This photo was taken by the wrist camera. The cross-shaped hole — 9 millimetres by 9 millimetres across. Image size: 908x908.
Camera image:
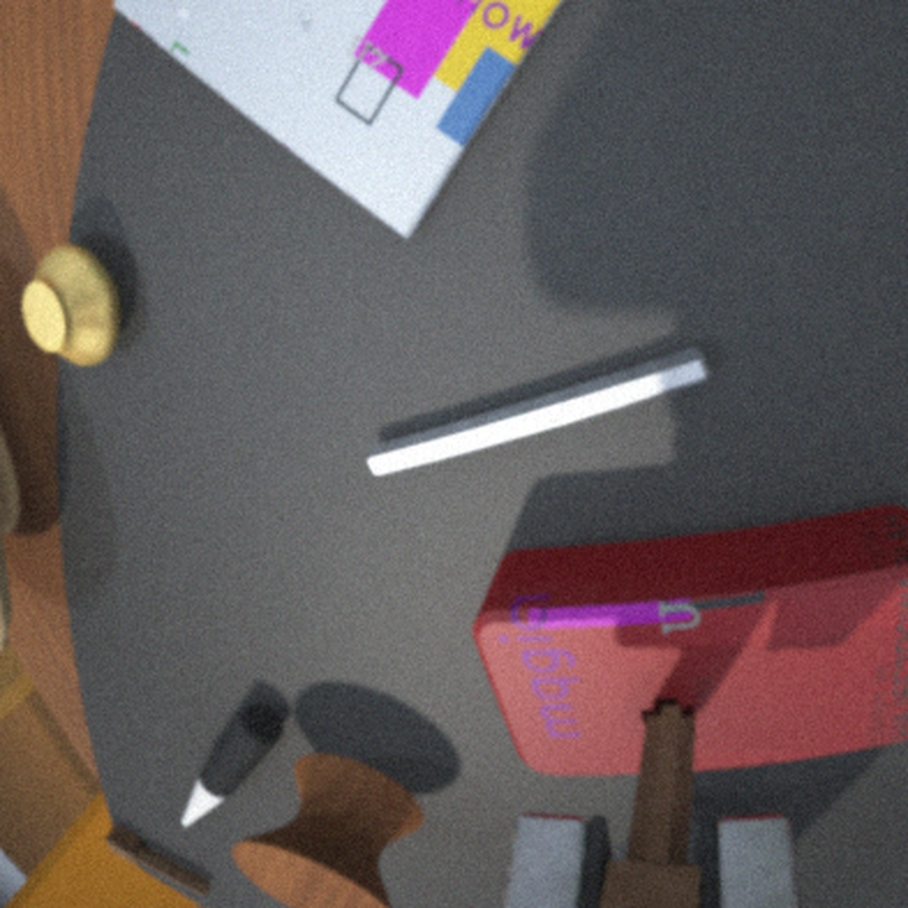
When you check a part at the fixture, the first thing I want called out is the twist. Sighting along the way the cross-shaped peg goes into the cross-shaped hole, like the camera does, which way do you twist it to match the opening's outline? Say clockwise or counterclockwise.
counterclockwise

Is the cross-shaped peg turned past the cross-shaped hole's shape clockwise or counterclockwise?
clockwise

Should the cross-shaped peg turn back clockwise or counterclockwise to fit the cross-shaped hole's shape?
counterclockwise

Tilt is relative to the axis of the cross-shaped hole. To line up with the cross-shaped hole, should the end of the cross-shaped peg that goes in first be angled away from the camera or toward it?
toward

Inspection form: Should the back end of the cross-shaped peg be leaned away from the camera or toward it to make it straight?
The back end should be leaned 5° away from the camera.

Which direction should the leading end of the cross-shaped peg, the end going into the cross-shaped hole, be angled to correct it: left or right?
left

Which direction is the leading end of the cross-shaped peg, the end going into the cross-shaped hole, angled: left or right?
right

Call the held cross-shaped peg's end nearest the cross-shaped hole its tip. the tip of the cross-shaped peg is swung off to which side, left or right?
right
